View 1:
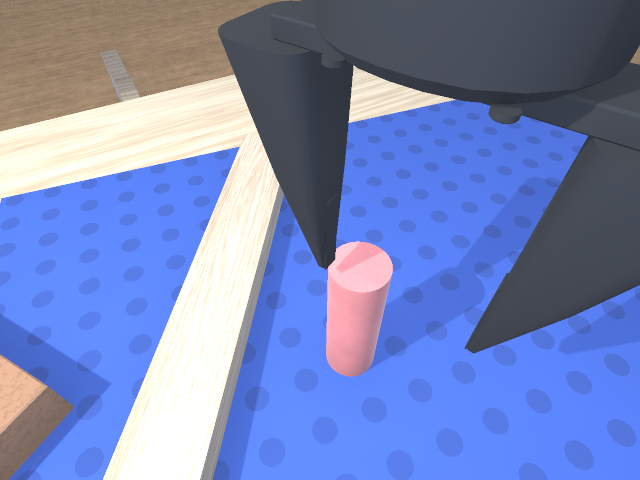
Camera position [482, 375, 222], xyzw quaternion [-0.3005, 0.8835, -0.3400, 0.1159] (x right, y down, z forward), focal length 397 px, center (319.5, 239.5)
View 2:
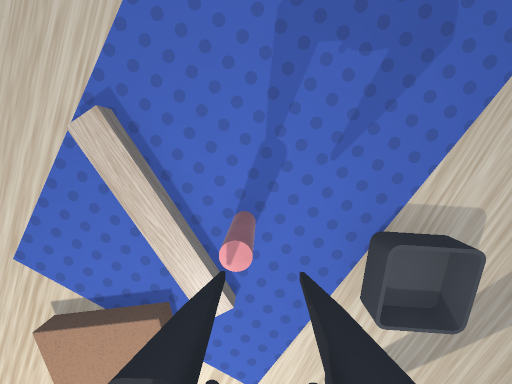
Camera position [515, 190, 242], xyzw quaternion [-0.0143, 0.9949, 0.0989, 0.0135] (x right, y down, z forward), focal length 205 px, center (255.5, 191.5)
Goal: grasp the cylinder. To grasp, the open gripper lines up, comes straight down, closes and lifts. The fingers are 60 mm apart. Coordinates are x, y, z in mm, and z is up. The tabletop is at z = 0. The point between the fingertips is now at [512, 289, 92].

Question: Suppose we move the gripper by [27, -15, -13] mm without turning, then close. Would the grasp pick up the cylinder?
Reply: Yes.

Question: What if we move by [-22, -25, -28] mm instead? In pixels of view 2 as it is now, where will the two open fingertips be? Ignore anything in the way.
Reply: [254, 233] and [320, 234]

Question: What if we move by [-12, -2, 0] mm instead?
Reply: [240, 273] and [314, 274]

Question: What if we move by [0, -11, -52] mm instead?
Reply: [234, 235] and [291, 236]

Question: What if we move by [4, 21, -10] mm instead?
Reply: [223, 289] and [291, 290]

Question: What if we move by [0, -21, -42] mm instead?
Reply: [232, 230] and [293, 231]

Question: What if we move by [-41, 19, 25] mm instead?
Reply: [277, 321] and [363, 323]

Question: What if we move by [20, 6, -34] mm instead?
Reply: [211, 258] and [272, 259]
